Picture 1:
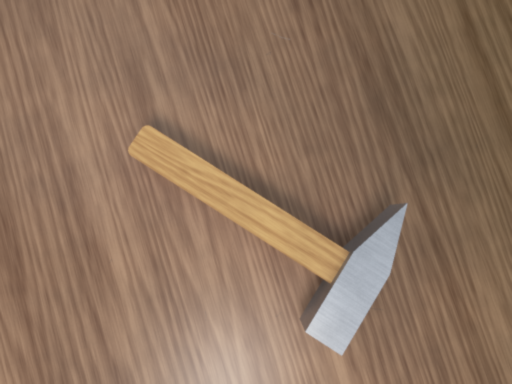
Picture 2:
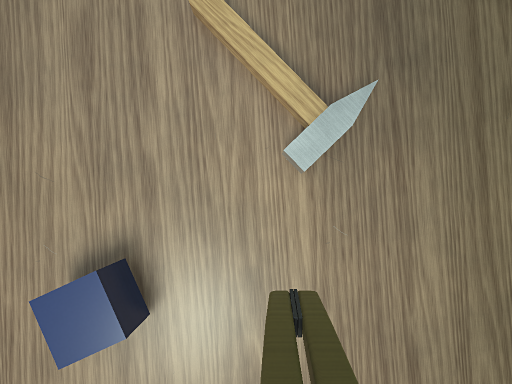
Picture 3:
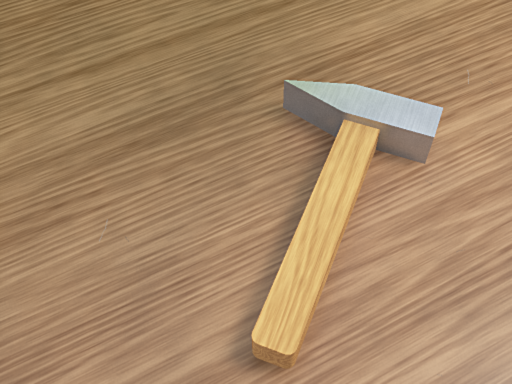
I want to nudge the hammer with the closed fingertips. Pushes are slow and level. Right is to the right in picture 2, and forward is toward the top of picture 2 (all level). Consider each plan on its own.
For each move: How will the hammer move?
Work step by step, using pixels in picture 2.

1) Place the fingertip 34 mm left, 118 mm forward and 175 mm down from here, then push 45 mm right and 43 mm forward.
Center of mass: (318, 124)
Path: (232, 96) to (285, 45)
Looking along the push, its line passes 67 mm left of the center of mass.
Pushing on the left turns it clockwise.
Answer: It slides, and turns clockwise by about 30° (seen from above).

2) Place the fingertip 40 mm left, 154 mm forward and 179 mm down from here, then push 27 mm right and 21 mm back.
Center of mass: (318, 124)
Path: (227, 56) to (258, 81)
Looking along the push, its line passes 2 mm right of the center of mass.
That leaves almost no lever to turn it.
Answer: It slides along with almost no turn.

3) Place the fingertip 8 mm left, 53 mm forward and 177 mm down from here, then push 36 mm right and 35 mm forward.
Center of mass: (318, 124)
Path: (264, 173) to (307, 132)
Looking along the push, its line passes 2 mm left of the center of mass.
That leaves almost no lever to turn it.
Answer: It slides along with almost no turn.
